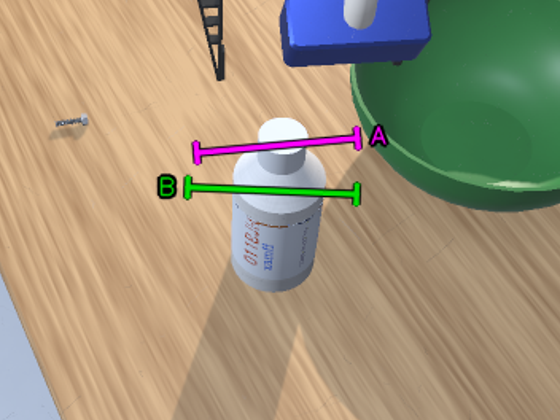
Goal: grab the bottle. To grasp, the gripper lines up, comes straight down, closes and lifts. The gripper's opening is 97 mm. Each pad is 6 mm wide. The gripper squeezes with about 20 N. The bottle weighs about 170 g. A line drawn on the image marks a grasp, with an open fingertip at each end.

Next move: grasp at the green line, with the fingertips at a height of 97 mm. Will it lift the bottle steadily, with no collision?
No
